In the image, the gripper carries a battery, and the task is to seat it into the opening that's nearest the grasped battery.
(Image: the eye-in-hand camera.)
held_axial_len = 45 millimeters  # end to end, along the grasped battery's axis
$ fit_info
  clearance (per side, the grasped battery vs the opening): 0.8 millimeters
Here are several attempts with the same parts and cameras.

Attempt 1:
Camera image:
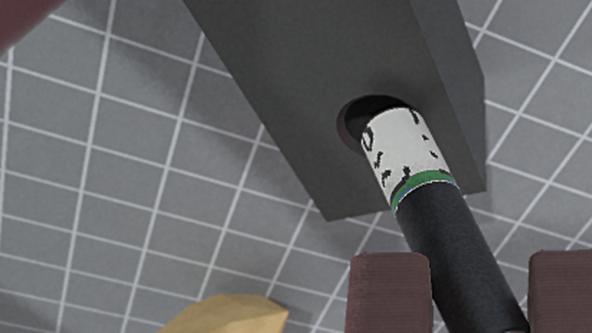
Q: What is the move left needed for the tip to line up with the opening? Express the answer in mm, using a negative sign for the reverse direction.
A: 1.8

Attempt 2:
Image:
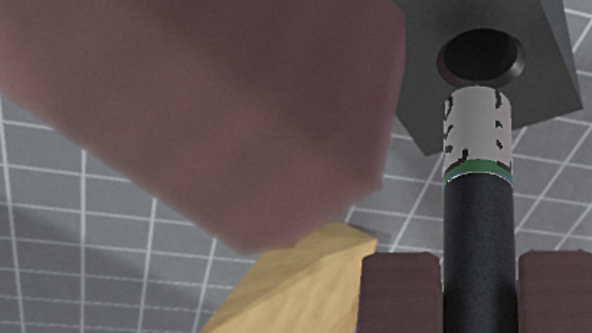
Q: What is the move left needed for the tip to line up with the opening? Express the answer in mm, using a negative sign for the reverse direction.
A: -1.6
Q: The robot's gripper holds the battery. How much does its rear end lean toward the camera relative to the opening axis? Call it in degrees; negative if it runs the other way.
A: 0.5

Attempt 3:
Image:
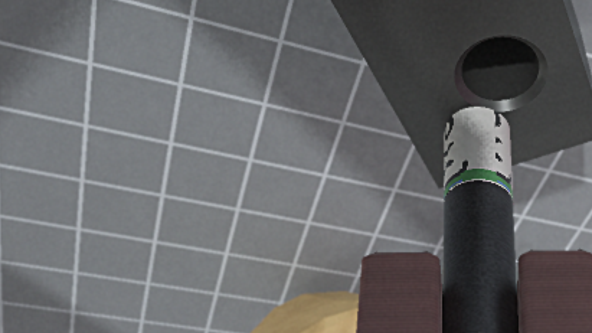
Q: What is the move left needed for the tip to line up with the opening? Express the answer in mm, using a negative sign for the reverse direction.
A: -5.0

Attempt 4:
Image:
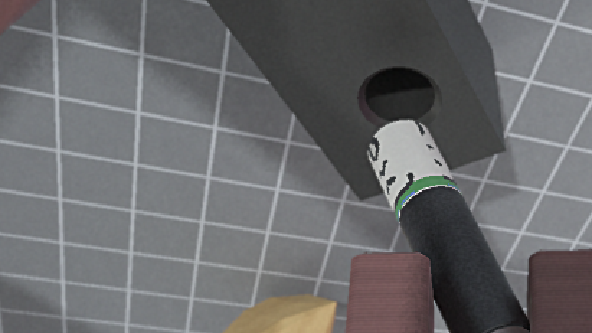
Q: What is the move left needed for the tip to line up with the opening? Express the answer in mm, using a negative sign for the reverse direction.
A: -0.4
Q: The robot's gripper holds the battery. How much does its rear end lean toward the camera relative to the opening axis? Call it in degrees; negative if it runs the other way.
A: 2.9

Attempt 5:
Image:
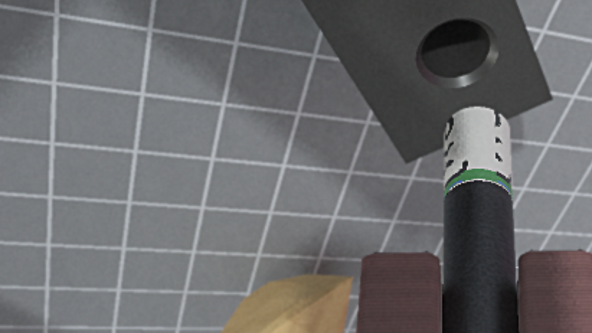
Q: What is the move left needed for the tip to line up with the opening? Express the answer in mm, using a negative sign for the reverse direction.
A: -1.3
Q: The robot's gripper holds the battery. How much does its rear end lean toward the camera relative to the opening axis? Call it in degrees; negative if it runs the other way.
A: 4.9

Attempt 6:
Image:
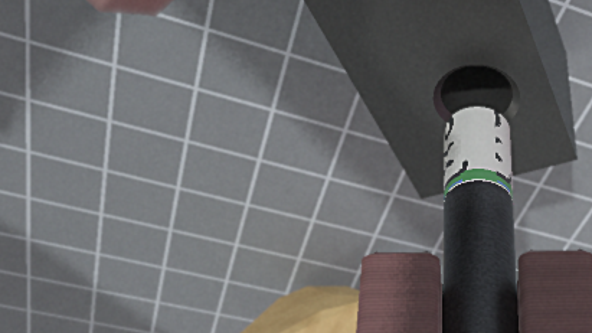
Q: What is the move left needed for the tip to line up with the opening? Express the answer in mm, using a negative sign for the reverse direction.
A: 0.0
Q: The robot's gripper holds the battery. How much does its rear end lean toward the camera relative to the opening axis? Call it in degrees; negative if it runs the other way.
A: 0.0

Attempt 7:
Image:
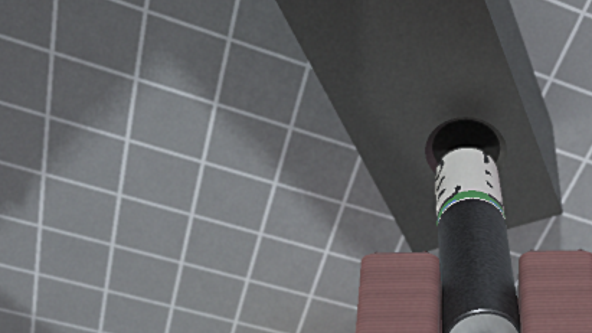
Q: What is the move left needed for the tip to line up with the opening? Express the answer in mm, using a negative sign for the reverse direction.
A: 0.1
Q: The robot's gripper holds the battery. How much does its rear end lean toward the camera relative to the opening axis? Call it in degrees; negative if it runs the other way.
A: 6.6

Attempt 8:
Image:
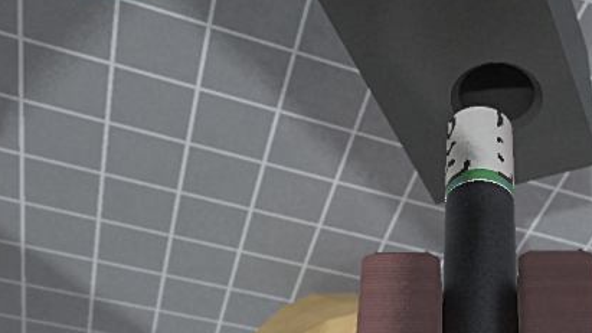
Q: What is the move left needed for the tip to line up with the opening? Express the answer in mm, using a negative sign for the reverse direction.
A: -2.8
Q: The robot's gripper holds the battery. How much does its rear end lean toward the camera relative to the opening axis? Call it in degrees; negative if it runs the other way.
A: -0.1
